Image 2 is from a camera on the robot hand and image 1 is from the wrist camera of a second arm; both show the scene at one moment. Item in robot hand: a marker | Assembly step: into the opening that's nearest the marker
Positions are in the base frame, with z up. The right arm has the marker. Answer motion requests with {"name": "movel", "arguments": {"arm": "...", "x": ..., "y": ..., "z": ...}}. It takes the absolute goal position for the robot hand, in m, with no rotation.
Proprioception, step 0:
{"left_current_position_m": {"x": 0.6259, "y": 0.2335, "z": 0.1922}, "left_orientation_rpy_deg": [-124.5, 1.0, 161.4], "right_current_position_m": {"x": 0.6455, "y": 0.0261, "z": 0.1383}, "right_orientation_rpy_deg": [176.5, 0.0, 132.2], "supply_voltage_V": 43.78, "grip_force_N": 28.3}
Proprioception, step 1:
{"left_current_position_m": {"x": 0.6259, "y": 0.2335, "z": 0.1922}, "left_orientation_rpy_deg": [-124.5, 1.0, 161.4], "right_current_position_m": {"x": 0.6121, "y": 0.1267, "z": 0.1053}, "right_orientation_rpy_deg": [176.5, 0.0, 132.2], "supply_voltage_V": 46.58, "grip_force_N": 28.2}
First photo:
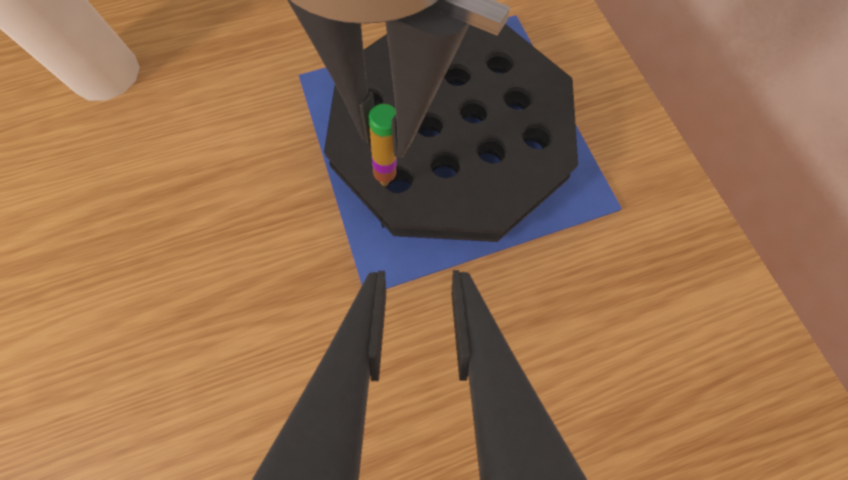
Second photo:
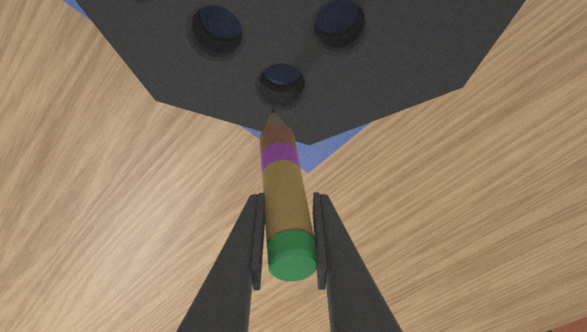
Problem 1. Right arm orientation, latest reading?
[176.5, 0.0, 132.2]
